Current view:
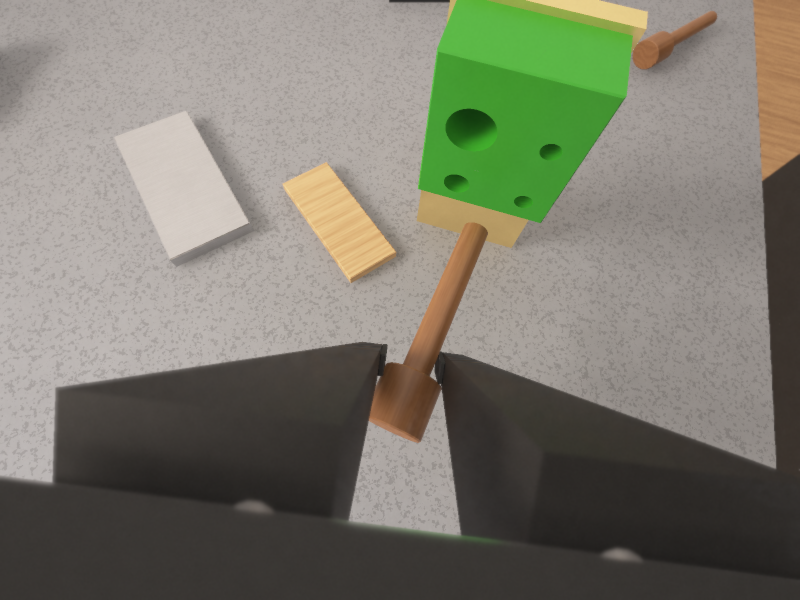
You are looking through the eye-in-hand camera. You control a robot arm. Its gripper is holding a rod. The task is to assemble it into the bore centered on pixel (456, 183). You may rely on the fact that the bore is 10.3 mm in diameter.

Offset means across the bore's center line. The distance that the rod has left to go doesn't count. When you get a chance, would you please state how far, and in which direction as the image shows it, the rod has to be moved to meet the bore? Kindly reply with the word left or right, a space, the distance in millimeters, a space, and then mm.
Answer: left 12 mm

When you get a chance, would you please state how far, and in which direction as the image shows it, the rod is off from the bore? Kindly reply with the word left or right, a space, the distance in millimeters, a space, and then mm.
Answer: right 12 mm

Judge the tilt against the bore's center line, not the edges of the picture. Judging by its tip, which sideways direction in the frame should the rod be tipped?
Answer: Left

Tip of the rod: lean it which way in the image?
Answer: Left

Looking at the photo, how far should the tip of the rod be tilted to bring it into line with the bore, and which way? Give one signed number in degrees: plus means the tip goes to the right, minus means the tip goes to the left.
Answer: -7°

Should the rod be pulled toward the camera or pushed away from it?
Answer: pulled
